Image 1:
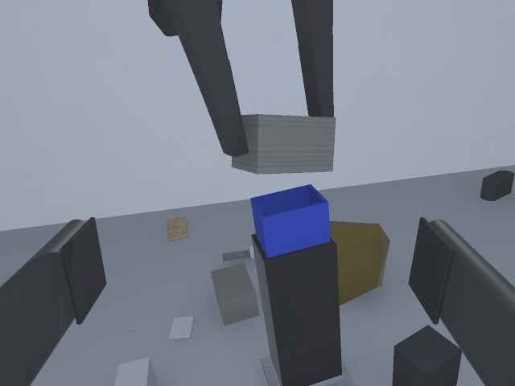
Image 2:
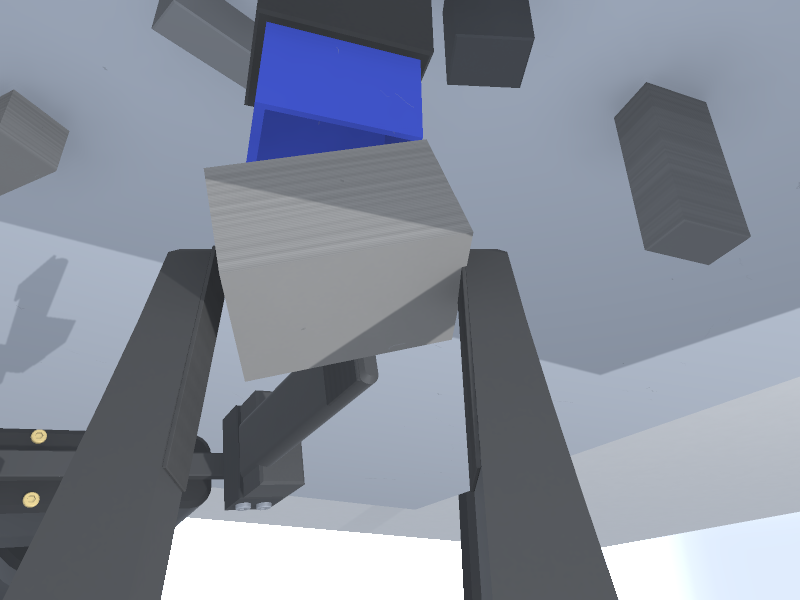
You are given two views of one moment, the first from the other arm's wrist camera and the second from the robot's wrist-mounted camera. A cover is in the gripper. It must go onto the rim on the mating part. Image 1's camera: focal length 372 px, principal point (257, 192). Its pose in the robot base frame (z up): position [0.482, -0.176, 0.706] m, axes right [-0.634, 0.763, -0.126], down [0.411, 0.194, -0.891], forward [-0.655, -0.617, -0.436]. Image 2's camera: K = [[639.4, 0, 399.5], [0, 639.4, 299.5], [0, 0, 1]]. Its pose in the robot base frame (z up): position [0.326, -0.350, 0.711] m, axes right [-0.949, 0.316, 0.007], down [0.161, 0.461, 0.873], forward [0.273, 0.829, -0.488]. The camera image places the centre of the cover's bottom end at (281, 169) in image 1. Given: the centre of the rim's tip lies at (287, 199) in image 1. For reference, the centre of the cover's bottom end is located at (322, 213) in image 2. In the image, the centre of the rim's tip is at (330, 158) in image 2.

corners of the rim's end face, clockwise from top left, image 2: (255, 101), (423, 137), (391, 204), (243, 177)
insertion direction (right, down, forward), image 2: [-0.01, -0.87, 0.49]
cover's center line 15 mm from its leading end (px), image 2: (341, 276)
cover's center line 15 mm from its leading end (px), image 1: (282, 134)
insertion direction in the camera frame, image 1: [0.13, 0.89, 0.44]
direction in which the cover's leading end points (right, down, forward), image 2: [-0.28, -0.75, 0.60]
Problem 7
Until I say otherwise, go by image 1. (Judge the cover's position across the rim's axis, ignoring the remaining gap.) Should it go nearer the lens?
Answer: Yes
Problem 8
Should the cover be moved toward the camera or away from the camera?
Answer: toward the camera
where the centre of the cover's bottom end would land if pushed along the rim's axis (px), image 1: (284, 198)
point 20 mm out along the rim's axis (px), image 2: (324, 247)
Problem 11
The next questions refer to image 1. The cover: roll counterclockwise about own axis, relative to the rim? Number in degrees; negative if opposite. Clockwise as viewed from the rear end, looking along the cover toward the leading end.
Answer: +12
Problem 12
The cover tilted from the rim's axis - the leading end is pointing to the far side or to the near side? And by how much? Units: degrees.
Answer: 17° to the near side
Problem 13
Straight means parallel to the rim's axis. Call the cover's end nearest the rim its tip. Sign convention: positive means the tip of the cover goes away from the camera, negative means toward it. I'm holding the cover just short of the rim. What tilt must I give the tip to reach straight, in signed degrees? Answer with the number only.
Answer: 17
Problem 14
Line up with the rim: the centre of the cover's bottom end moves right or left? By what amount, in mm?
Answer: 2 mm right
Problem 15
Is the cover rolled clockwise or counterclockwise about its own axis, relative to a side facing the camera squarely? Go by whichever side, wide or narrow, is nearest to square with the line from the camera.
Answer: counterclockwise
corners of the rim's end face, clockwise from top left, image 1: (250, 198), (310, 184), (328, 201), (261, 218)
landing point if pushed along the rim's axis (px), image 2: (326, 150)
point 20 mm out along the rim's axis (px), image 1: (283, 158)
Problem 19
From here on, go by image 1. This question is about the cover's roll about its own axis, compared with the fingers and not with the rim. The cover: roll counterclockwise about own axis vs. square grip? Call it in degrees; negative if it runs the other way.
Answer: -3
